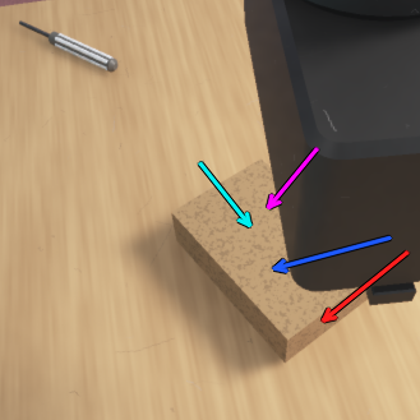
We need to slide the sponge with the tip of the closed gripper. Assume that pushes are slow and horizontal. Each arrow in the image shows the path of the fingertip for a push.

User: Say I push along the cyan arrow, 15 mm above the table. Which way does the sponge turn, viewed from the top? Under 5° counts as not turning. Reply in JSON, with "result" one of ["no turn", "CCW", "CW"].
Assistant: {"result": "no turn"}
